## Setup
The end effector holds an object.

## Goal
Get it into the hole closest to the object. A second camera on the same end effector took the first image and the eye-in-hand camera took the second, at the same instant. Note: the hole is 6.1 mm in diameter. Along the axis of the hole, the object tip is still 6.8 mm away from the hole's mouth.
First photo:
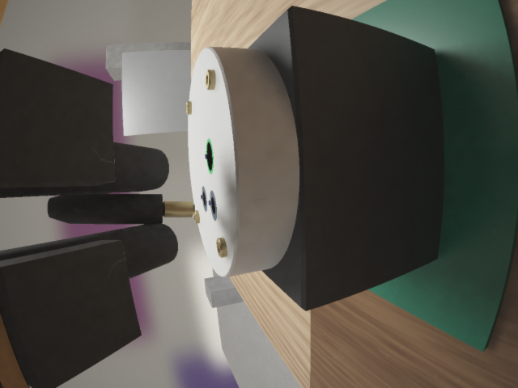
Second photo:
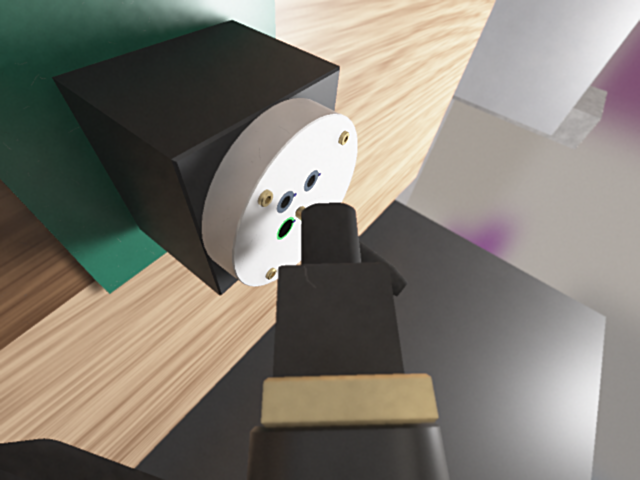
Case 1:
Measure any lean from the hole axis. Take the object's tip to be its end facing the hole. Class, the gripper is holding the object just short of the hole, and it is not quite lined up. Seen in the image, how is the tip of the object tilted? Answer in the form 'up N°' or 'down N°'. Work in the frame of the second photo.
up 4°
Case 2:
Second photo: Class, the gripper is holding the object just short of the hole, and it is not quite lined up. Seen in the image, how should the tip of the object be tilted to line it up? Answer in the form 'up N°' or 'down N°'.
down 4°
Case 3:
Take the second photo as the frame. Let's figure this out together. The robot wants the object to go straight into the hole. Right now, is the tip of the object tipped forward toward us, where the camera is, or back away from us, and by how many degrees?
Forward toward us, 5 degrees.
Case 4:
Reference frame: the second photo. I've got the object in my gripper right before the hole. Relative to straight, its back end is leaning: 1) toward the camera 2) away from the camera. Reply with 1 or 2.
2
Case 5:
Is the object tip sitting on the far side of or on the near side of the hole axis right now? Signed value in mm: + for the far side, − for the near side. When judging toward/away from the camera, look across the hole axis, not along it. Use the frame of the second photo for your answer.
-0.5
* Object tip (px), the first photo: x=194, y=209
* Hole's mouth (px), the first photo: x=213, y=205
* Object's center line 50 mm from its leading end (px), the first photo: x=50, y=207
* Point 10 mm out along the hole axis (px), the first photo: x=184, y=209
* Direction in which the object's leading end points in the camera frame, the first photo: [0.93, 0.01, 0.38]
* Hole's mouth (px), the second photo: x=285, y=202
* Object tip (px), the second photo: x=297, y=210
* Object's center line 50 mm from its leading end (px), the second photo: x=401, y=289
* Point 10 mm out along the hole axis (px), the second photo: x=304, y=214
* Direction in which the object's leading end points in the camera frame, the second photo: [-0.77, -0.60, 0.22]
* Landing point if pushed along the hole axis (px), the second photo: x=285, y=201
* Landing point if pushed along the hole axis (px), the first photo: x=213, y=206
